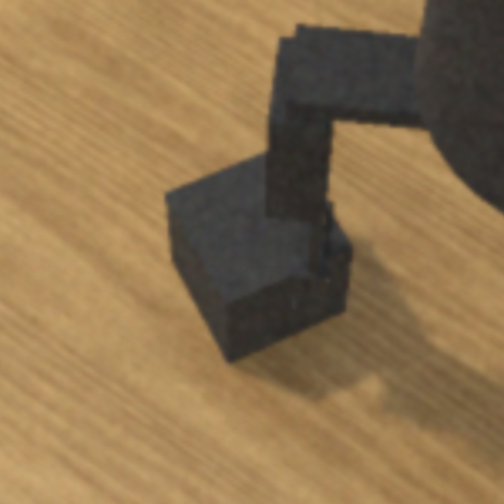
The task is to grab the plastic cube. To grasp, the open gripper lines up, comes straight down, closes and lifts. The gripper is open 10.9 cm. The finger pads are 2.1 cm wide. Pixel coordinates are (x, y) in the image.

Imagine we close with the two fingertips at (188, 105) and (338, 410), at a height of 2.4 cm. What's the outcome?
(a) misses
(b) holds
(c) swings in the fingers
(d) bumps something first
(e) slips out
b
